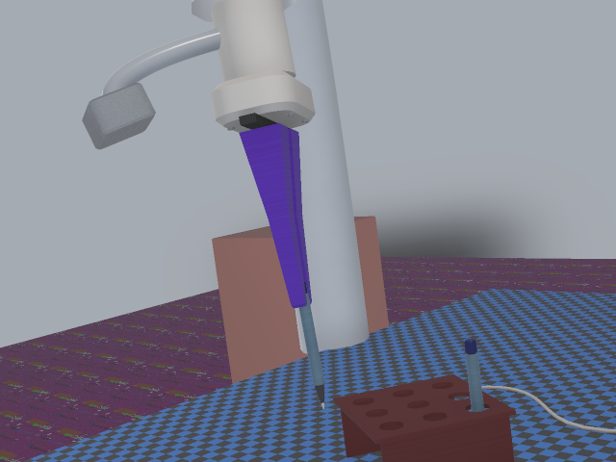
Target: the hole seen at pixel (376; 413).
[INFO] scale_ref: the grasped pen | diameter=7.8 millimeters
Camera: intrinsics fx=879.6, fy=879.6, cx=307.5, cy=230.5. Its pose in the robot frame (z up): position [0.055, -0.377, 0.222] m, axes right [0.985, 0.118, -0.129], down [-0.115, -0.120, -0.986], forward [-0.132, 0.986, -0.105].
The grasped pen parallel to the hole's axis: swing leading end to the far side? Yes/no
Yes
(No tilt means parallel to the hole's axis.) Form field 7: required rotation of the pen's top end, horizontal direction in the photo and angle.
Right, 3.3°
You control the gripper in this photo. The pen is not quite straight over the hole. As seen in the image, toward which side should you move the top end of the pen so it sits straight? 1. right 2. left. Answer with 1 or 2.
1
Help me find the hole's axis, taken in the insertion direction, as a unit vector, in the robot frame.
[0.00, 0.00, -1.00]
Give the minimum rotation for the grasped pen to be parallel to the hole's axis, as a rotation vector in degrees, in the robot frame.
[9, 4, 0]
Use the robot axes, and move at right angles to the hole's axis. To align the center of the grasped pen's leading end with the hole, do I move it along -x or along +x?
+x
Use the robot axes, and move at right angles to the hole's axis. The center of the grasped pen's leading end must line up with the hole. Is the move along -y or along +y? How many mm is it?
13 mm -y
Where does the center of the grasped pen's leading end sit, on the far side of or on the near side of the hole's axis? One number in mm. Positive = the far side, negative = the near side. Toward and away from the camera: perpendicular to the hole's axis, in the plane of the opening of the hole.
17
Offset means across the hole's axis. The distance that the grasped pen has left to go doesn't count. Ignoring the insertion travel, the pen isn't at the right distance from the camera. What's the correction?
Bring it closer to the camera.
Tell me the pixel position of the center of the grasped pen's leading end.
(323, 408)
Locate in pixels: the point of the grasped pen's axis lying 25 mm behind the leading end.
(316, 371)
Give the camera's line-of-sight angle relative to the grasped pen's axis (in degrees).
81.9
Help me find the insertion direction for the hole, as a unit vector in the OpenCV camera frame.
[0.13, 0.99, 0.10]
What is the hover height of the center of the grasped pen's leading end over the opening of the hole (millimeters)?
2
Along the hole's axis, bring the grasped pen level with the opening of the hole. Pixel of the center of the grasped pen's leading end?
(324, 411)
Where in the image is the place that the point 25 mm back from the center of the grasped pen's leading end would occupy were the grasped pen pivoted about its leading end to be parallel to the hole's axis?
(318, 372)
